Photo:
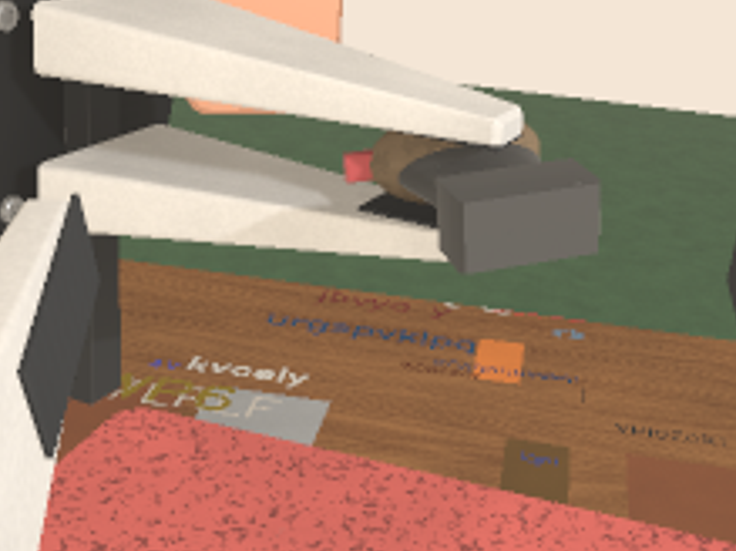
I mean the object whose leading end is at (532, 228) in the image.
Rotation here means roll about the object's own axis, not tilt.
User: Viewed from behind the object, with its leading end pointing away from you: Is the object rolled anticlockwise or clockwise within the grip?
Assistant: Clockwise

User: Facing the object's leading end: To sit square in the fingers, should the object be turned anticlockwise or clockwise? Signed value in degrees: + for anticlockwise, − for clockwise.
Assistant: -8

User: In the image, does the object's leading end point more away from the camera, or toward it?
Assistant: Toward

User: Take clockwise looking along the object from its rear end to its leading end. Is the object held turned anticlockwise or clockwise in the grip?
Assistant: Clockwise

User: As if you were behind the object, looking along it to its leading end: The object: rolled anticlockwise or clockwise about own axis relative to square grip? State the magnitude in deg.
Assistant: 8° clockwise
